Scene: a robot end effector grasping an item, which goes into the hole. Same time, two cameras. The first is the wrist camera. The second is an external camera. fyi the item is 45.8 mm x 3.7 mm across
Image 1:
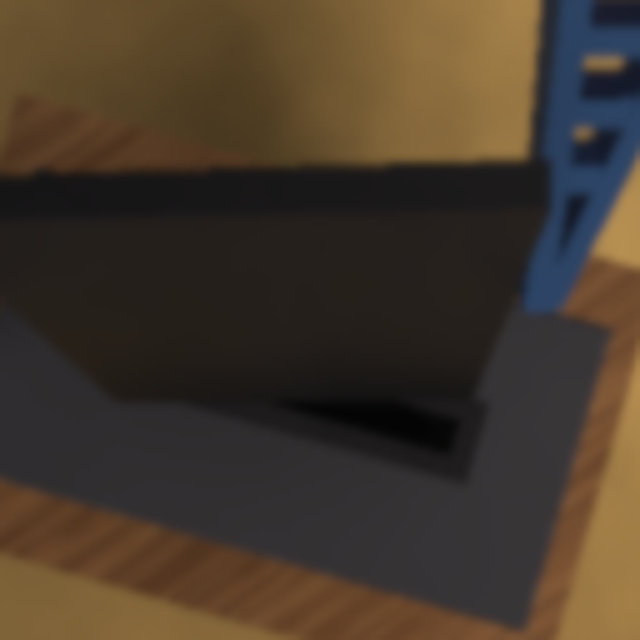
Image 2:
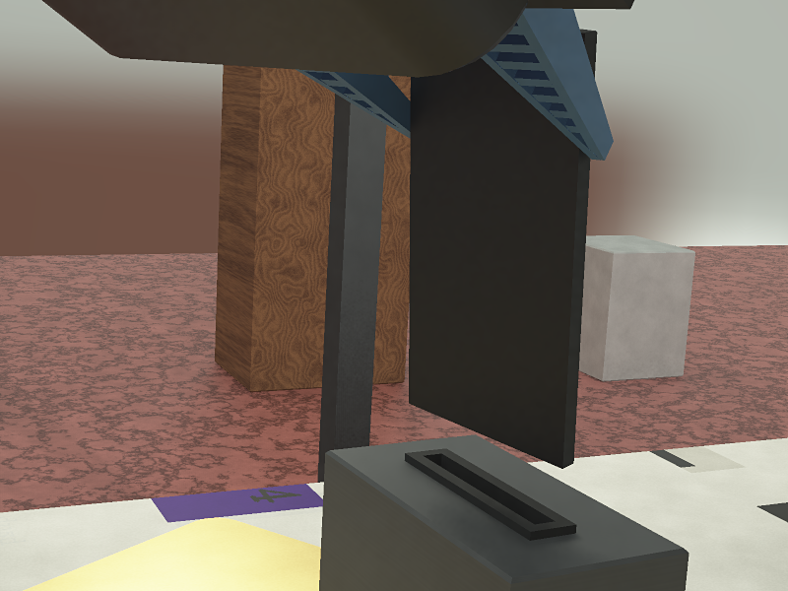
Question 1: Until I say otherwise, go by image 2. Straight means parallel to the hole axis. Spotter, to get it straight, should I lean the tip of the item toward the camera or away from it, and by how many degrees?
Toward the camera, 9°
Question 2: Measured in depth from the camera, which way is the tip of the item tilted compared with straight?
Away from the camera
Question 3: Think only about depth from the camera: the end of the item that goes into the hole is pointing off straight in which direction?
Away from the camera
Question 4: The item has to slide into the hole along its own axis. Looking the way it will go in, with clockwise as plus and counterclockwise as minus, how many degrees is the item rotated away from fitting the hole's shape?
-16°
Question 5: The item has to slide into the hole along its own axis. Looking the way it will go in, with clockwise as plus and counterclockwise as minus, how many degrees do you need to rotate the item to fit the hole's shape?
+16°
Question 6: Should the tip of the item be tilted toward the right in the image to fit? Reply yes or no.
no
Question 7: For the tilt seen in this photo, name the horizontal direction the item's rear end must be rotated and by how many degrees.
Right, 2°
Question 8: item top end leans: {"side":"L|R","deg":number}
{"side":"L","deg":2}
